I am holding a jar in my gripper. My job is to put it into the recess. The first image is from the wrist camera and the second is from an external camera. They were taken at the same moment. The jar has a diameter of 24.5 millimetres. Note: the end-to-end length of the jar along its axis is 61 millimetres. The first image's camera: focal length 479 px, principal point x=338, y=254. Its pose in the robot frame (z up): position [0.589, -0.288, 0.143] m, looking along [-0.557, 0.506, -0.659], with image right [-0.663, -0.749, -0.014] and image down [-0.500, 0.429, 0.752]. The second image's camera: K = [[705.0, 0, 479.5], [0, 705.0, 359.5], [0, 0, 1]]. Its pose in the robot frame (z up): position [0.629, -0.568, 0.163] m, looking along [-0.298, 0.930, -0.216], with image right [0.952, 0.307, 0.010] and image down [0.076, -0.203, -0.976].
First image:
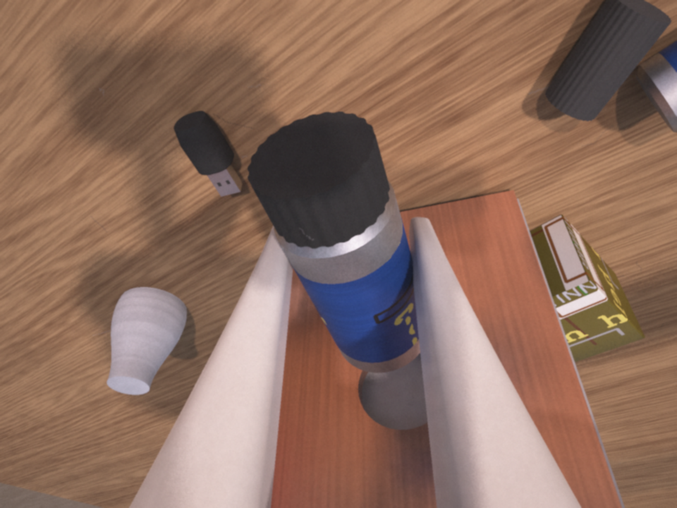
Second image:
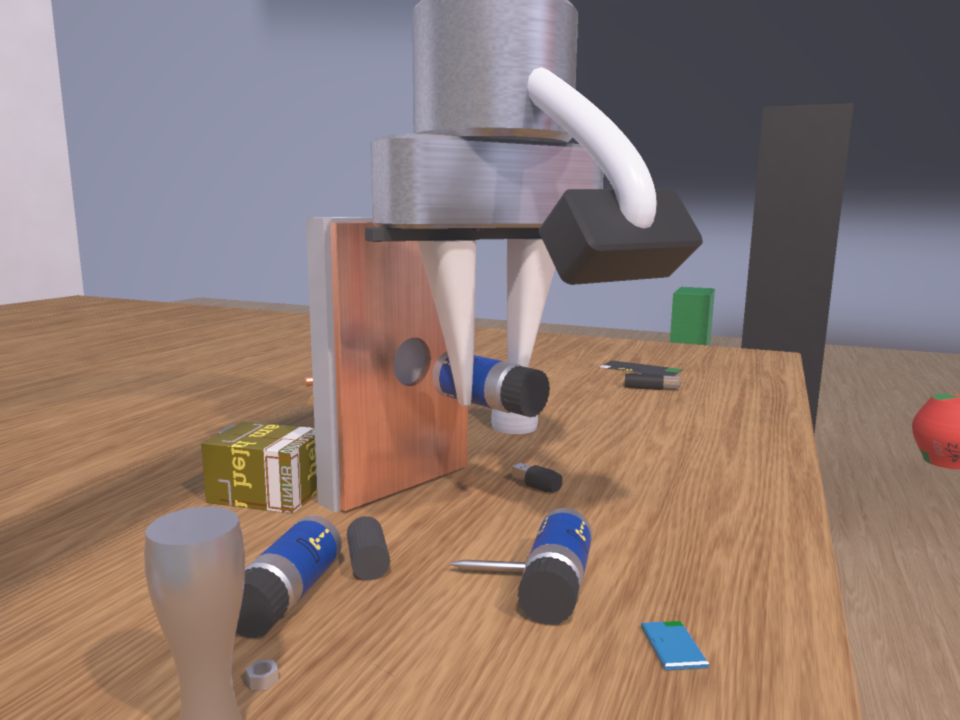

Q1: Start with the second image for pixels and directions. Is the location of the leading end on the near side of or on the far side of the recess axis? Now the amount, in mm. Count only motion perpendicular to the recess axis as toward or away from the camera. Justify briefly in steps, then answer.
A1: The second image: leading end at x=446, y=372, recess at x=412, y=361
The first image: leading end at x=383, y=333, recess at x=402, y=384
Let g be the gap along the axis, d the offset away from the second image's camera, and s the offset downward in the second image
s ≈ 1.4 mm
In the second image it looks 18.8 mm out along the axis: 0.68 g + 0.73 d = 18.8
In the first image it looks 0.5 mm across the axis (right is positive): -0.81 d + 0.58 s = 0.5
Solving: g = 27.2 mm, d = 0.4 mm
So: far side, 0.4 mm

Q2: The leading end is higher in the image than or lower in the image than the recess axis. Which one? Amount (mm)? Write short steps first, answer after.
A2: Leading end at x=446, y=372, recess at x=412, y=361
Gap along the axis ≈ 27.3 mm
Pushed straight in, it lands at x=412, y=364
Its miss has a component of 2.5 px toward the bottom of the picture
Scale that way ≈ 1.78 px/mm
Offset = 2.5 / 1.78 = 1.4 mm
So: lower, 1.4 mm

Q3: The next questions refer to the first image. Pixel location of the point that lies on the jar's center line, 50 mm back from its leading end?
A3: x=328, y=197

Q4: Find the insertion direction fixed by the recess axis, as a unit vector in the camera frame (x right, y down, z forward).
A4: [0.28, 0.64, 0.72]

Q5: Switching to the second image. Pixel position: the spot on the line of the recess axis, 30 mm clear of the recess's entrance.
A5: x=450, y=370

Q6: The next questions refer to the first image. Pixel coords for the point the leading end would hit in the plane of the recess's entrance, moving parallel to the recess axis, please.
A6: x=402, y=379
